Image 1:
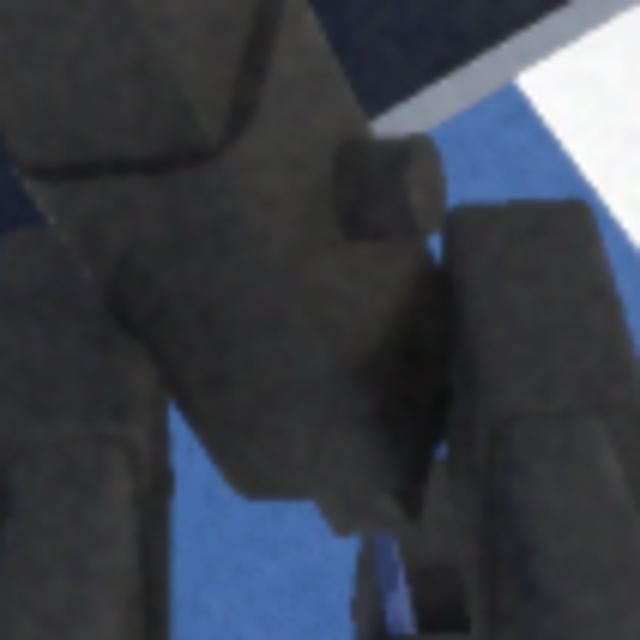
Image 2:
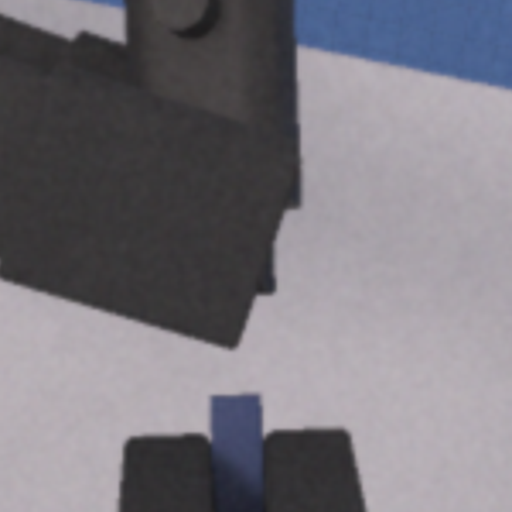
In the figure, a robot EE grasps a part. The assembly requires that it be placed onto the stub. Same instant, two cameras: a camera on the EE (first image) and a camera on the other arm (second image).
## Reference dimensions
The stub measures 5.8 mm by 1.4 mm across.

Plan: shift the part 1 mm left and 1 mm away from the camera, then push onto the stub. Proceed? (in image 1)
No. Swing the part's tail end 11.7° right, pivoting on its leading end. Turn it 14.8° counterclockwise, as seen from its tail end. Then make that move, and slide it straight on.
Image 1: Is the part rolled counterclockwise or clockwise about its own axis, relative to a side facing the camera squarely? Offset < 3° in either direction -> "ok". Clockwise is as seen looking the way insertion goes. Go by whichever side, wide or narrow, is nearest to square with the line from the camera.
clockwise
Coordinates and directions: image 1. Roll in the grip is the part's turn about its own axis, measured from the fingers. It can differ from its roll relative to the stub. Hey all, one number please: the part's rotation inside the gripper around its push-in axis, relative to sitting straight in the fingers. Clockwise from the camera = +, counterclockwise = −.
14.8°
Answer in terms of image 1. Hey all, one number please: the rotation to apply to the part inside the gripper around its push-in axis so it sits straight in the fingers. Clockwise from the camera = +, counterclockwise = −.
-14.8°
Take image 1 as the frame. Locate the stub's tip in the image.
(386, 558)
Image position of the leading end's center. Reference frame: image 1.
(389, 470)
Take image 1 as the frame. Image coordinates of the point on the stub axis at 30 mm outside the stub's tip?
(324, 280)
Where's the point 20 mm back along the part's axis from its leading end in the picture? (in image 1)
(282, 288)
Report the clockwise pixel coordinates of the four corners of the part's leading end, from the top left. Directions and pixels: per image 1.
(361, 406), (445, 402), (419, 536), (332, 538)
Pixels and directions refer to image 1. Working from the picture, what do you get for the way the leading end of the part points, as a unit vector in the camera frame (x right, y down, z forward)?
[0.35, 0.61, 0.71]
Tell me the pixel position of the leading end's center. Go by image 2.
(223, 296)
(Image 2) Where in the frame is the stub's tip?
(235, 395)
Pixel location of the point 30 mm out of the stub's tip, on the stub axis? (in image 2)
(224, 115)
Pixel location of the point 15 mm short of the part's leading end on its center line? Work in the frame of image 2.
(217, 154)
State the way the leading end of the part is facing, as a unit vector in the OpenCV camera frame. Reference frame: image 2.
[0.05, 1.00, 0.07]
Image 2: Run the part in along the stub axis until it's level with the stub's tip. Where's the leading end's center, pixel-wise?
(227, 399)
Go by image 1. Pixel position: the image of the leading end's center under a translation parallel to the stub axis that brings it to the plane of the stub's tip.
(410, 566)
